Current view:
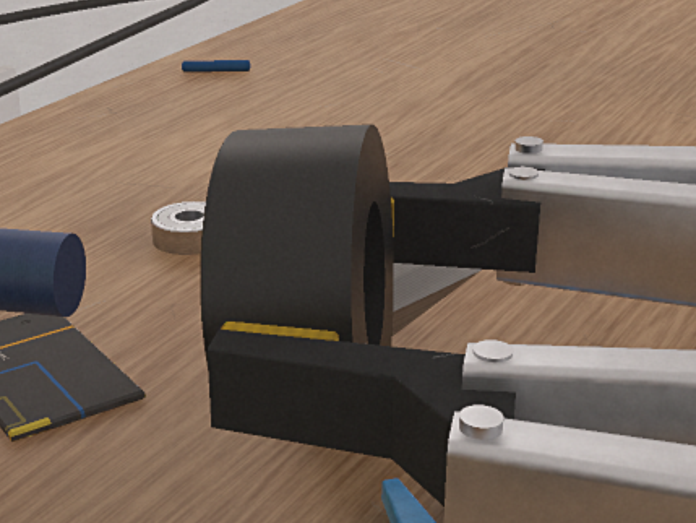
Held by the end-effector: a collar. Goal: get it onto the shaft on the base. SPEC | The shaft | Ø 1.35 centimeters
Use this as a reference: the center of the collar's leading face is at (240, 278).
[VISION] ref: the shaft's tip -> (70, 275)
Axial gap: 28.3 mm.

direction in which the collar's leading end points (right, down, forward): [-0.95, 0.00, 0.32]
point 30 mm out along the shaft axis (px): (252, 290)
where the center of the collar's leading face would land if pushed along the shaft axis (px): (68, 264)
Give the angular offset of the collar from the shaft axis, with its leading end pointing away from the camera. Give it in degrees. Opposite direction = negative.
0
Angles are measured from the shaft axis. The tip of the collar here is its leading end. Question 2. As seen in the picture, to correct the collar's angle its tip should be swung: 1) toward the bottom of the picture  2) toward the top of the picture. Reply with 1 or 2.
2
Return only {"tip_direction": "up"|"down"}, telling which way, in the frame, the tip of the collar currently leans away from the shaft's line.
{"tip_direction": "down"}
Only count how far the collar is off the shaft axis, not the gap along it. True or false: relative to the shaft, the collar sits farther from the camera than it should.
False
